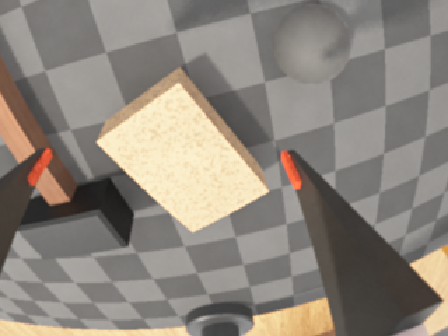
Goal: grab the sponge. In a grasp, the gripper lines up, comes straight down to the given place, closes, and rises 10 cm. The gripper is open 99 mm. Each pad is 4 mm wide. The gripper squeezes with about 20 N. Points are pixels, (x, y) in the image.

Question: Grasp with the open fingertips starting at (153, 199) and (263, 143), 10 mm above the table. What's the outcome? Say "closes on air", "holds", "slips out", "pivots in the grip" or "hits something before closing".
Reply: holds
